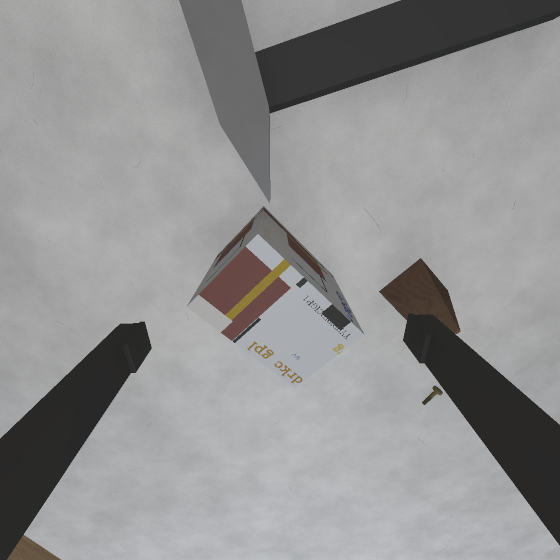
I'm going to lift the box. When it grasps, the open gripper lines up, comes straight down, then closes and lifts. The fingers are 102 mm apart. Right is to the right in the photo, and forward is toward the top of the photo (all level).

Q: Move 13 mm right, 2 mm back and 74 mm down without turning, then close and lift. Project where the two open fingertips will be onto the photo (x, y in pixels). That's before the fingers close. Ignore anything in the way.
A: (218, 269) and (373, 265)

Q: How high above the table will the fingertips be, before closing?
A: 42 mm

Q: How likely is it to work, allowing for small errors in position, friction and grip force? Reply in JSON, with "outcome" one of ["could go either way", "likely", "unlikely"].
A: {"outcome": "unlikely"}

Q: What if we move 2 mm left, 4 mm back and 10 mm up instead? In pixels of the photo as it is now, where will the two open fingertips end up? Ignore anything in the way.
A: (133, 360) and (408, 351)

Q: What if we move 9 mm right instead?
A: (172, 334) and (427, 326)

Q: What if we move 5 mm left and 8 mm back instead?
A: (140, 350) and (389, 342)

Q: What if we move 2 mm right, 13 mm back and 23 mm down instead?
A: (178, 328) and (383, 321)

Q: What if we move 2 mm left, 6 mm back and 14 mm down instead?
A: (159, 327) and (384, 321)
